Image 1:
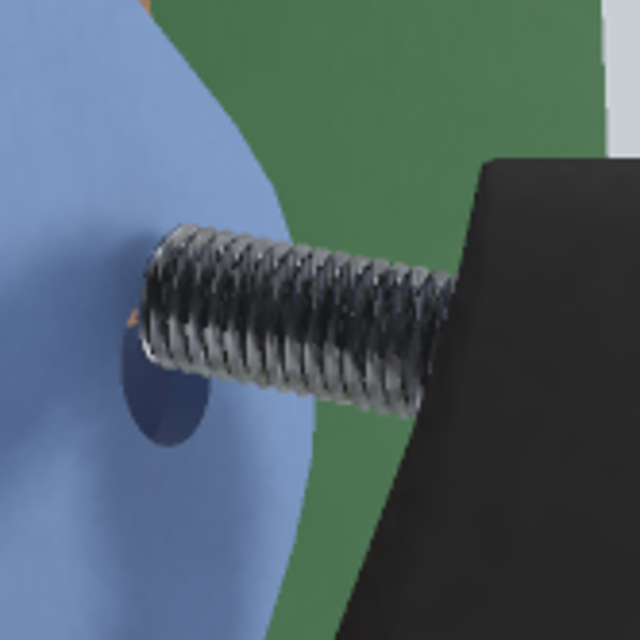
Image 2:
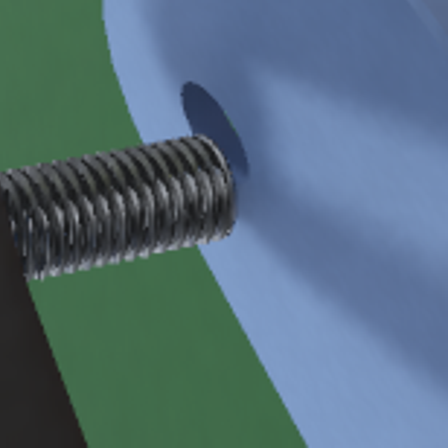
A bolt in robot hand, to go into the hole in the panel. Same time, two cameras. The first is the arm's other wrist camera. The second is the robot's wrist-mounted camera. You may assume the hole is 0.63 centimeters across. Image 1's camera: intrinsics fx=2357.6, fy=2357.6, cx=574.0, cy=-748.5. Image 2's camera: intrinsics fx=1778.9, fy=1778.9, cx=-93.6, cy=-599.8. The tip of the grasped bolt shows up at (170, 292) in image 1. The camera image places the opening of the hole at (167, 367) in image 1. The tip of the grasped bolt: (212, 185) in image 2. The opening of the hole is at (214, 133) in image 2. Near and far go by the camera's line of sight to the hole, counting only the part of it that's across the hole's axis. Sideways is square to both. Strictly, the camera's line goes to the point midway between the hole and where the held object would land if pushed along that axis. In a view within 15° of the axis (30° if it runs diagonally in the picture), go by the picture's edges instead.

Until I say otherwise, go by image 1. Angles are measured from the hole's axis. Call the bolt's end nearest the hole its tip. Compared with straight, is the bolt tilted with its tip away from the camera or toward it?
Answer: It's tilted with its tip toward the camera.
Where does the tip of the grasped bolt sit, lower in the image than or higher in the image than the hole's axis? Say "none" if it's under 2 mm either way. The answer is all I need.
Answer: higher
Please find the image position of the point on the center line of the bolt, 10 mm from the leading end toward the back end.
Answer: (369, 332)
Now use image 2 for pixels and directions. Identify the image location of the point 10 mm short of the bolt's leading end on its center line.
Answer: (61, 216)
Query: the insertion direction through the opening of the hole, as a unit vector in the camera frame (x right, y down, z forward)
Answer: [0.86, -0.33, 0.39]
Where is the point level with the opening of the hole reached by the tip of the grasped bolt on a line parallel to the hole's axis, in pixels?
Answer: (226, 176)
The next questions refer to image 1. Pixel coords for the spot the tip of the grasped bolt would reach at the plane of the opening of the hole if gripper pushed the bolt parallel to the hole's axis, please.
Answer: (151, 296)
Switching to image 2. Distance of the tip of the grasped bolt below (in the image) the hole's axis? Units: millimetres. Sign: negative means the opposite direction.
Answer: 2.3
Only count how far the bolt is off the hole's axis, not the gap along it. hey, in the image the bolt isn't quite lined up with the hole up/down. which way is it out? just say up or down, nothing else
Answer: down
